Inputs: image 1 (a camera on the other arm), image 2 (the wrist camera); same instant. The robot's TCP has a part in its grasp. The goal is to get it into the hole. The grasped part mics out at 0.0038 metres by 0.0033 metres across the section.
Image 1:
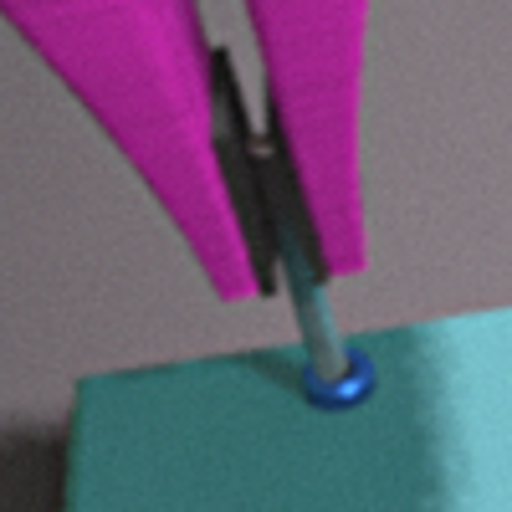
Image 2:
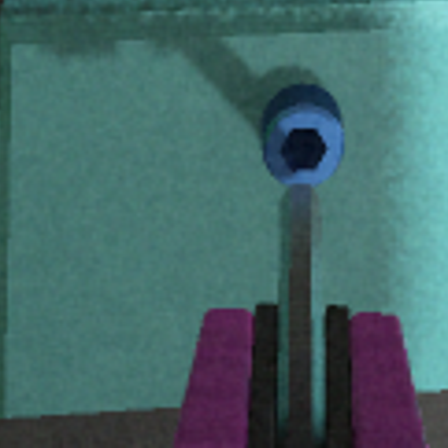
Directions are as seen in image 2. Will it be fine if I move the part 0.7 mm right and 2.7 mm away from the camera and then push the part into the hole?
Not yet. That move goes the wrong way. Swing the part's back end 4.6° right and 2.8° towards the camera, pivoting on its tip. Shift the part 0.7 mm right and 2.7 mm towards the camera. Then push it straight in.
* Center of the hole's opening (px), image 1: (336, 368)
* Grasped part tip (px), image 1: (331, 371)
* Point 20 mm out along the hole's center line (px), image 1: (310, 229)
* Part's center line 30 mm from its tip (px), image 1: (269, 169)
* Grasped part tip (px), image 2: (300, 197)
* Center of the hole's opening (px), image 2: (303, 149)
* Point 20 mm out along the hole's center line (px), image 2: (322, 367)
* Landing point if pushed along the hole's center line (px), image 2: (299, 178)
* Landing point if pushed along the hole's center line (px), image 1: (333, 385)

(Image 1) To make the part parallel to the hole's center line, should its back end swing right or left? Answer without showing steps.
Right

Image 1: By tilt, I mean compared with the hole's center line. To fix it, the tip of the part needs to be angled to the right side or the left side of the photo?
It needs to be angled to the left side.

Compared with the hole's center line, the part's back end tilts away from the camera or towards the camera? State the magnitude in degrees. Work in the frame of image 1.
Towards, 2.9°

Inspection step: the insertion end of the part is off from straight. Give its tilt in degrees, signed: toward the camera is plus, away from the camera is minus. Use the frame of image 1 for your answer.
-2.9°
